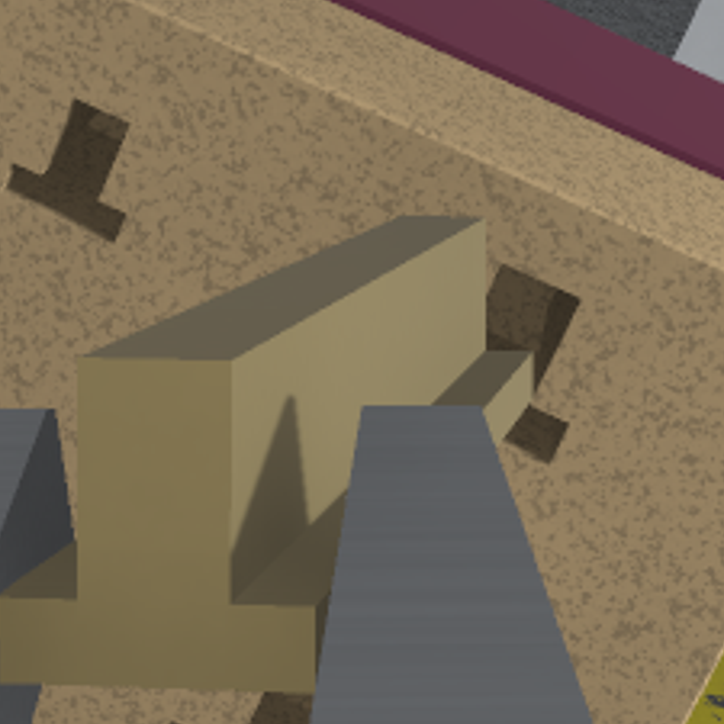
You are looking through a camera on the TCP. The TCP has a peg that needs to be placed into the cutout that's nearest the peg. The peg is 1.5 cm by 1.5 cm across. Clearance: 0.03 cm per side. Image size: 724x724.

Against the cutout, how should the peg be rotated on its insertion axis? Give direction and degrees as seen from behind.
Clockwise 25°
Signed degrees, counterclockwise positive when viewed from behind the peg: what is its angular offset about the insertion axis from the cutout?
+25
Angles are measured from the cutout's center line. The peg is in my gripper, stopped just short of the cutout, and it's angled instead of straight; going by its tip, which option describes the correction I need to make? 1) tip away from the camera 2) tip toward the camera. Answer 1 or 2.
2
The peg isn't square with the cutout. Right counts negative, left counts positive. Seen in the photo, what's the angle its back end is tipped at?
6°
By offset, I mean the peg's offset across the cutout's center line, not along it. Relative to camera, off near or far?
Near
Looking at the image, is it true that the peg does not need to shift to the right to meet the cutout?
No
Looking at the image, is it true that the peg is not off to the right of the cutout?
Yes
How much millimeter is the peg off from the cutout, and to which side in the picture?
6.2 mm to the left
